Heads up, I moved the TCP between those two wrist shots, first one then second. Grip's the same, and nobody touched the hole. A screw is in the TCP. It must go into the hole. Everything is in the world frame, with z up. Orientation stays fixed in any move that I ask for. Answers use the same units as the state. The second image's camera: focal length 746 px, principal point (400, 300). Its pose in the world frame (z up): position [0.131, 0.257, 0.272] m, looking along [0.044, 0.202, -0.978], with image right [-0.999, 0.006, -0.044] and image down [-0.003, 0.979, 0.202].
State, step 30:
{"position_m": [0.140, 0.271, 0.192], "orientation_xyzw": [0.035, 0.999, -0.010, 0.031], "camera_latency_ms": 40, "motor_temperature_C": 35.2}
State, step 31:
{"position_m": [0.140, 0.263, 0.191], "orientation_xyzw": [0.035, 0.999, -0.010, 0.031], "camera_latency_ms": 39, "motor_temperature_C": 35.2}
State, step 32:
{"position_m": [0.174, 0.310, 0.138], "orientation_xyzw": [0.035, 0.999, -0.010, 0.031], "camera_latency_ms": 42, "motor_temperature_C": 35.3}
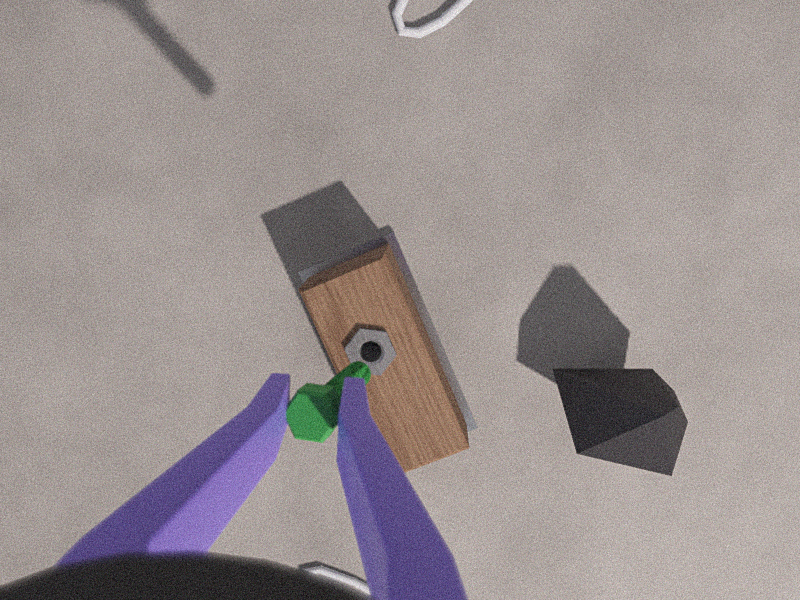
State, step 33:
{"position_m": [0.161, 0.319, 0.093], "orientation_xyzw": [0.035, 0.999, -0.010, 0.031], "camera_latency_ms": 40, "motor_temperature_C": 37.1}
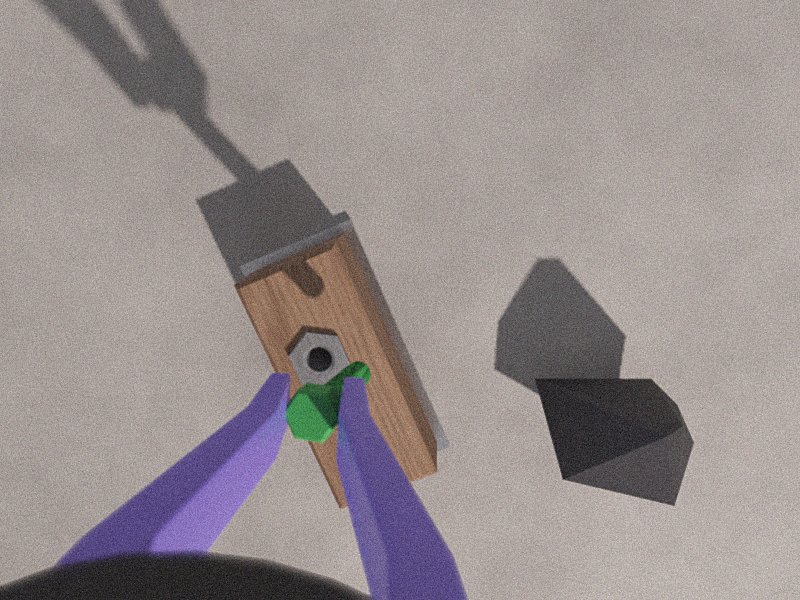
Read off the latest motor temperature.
37.1 C
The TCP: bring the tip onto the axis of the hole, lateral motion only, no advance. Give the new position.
[0.177, 0.322, 0.093]
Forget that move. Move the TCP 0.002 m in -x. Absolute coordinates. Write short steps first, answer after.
Now at [0.161, 0.319, 0.093]
Move by [-0.002, 0.000, 0.000]
x: 0.161 - 0.002 = 0.159
y: 0.319 + 0.000 = 0.319
z: 0.093 + 0.000 = 0.093
Final answer: [0.159, 0.319, 0.093]
